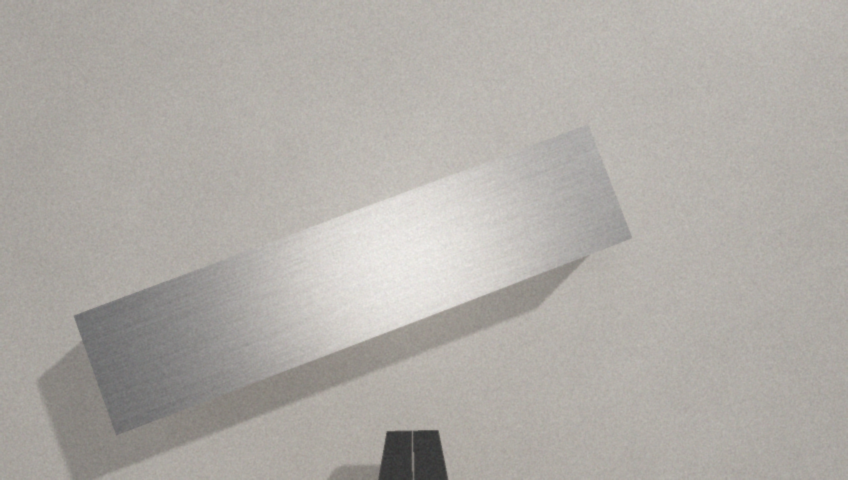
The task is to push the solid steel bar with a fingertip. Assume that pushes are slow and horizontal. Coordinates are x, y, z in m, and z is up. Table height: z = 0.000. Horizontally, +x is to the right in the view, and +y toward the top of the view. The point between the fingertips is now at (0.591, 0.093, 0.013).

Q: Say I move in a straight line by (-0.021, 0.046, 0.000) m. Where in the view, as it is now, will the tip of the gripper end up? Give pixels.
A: (337, 270)

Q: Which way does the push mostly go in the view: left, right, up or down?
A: up

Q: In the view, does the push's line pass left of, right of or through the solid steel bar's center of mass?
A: Left of it

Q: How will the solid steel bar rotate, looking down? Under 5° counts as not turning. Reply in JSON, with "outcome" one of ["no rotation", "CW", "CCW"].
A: {"outcome": "CW"}
